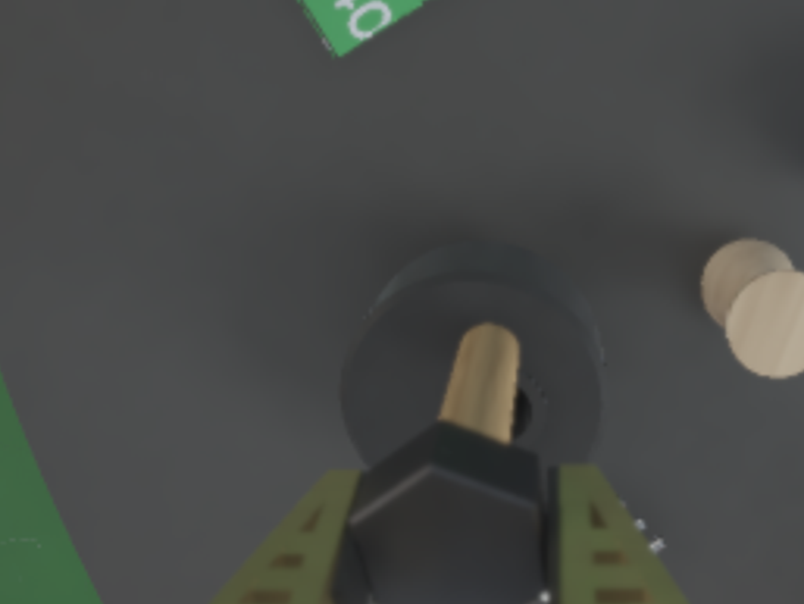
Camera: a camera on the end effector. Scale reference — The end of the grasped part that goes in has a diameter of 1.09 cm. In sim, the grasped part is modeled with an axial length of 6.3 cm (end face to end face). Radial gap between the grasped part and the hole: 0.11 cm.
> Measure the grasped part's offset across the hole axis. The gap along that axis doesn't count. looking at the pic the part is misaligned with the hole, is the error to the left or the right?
to the left

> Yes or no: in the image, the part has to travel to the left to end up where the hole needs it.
No

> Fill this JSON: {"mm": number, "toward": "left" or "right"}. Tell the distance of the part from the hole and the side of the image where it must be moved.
{"mm": 3.3, "toward": "right"}

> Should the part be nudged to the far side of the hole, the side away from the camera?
Yes

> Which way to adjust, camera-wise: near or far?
Far.

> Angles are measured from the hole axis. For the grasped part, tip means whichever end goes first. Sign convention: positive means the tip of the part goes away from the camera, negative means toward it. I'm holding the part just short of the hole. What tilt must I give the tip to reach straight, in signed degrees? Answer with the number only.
2

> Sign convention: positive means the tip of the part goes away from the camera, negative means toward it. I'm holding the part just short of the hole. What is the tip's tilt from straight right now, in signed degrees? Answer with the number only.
-2

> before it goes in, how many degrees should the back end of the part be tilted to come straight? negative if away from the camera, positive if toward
+2°
